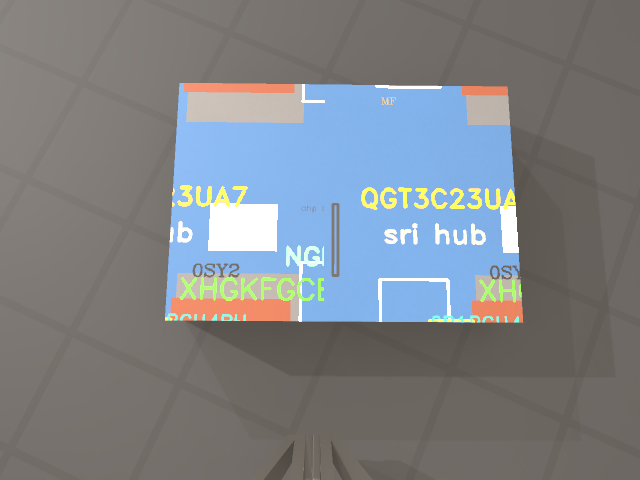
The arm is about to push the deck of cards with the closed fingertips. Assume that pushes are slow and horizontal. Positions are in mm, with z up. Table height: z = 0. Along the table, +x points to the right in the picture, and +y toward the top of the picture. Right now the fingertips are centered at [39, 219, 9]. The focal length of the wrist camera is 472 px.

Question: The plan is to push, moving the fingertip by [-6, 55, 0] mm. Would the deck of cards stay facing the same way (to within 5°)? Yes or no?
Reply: No
